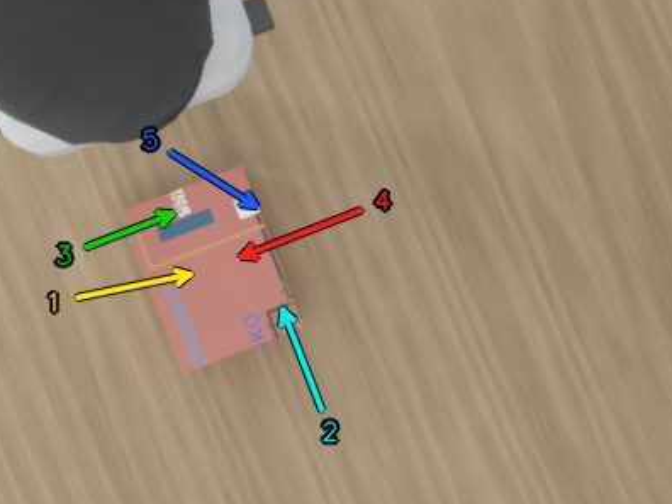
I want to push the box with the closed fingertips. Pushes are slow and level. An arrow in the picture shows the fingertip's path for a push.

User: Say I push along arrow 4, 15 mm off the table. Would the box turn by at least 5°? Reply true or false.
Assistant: false
